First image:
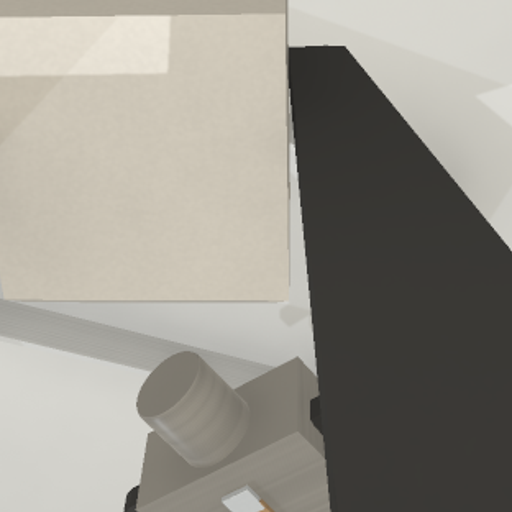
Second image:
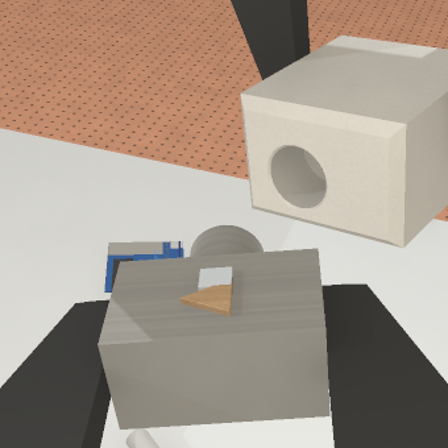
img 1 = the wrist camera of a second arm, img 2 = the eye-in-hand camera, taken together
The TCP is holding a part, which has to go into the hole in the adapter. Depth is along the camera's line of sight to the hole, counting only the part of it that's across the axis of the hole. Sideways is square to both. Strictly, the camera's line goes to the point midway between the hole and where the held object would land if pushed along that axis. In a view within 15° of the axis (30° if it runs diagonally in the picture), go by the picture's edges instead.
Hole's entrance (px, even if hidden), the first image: (127, 246)
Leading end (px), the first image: (167, 383)
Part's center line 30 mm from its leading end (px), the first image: (273, 486)
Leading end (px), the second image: (227, 255)
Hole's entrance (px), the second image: (296, 178)
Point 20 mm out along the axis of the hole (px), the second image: (241, 220)
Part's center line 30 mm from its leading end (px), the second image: (220, 354)
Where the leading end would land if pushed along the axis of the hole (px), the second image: (311, 190)
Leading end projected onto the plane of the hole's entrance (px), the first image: (153, 238)

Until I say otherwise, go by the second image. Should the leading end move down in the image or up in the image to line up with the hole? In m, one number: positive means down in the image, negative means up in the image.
-0.0039

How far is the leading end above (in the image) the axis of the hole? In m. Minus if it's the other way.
-0.0039

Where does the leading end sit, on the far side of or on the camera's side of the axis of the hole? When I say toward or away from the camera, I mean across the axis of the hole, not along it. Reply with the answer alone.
Camera's side

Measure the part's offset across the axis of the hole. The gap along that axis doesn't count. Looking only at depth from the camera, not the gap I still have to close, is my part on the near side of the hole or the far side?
It's on the near side.

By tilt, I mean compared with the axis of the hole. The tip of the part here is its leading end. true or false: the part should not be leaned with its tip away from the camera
true

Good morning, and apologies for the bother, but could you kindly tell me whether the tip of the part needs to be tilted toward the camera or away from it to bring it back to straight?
Toward

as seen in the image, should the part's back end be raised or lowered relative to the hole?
it should be raised.

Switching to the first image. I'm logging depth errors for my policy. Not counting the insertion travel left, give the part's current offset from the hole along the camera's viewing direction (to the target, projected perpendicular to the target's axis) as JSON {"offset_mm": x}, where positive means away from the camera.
{"offset_mm": 1.2}

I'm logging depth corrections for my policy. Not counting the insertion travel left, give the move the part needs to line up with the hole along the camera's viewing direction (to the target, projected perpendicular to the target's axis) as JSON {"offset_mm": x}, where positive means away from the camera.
{"offset_mm": -1.2}
